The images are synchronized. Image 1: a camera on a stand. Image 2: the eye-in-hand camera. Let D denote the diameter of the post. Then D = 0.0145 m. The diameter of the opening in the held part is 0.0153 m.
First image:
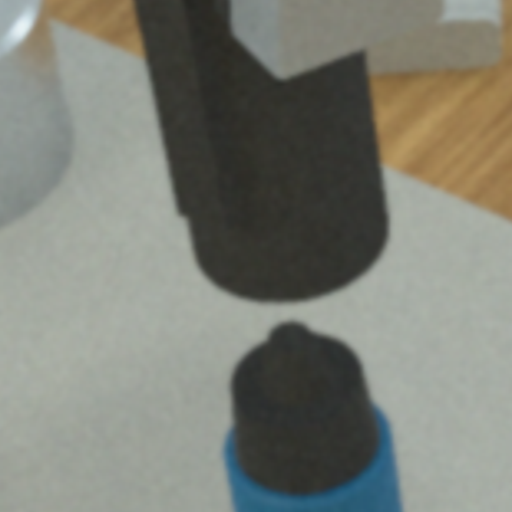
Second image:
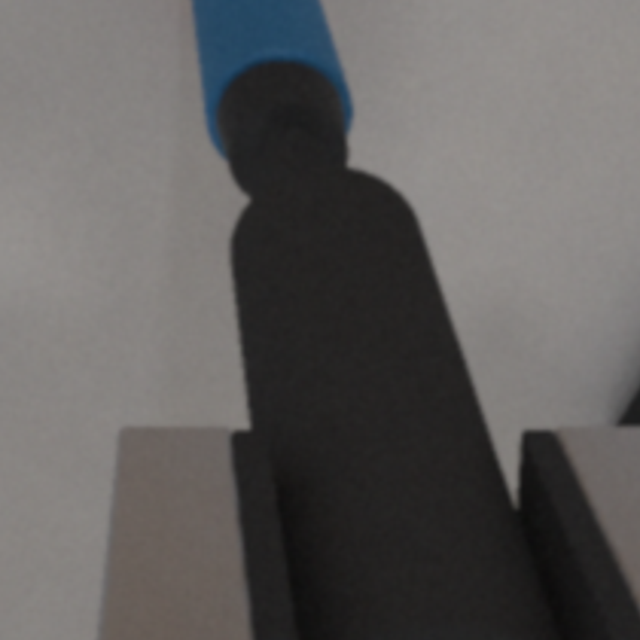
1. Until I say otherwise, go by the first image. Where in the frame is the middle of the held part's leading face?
(291,236)

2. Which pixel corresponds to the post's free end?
(289,336)

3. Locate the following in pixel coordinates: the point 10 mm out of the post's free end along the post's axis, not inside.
(277,261)

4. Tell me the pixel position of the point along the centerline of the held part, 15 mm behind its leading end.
(270,115)

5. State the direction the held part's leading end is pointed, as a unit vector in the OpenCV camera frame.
[0.11, 0.72, 0.69]

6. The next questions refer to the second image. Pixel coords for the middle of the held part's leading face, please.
(325,248)

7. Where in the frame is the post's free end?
(294,185)

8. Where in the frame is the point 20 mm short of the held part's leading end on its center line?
(356,385)

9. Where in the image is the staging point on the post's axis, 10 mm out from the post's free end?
(306,238)

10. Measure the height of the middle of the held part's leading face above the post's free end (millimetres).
13.5

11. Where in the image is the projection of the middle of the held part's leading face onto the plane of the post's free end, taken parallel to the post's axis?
(308,175)

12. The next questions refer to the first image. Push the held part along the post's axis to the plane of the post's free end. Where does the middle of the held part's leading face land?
(308,339)

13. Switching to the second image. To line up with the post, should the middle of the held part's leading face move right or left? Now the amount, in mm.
1.6 mm left

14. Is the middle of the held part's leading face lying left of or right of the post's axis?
right

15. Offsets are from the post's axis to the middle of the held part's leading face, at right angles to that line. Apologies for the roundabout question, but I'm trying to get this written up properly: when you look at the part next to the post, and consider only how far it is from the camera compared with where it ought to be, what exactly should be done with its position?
Move it farther from the camera

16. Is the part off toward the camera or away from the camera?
toward the camera
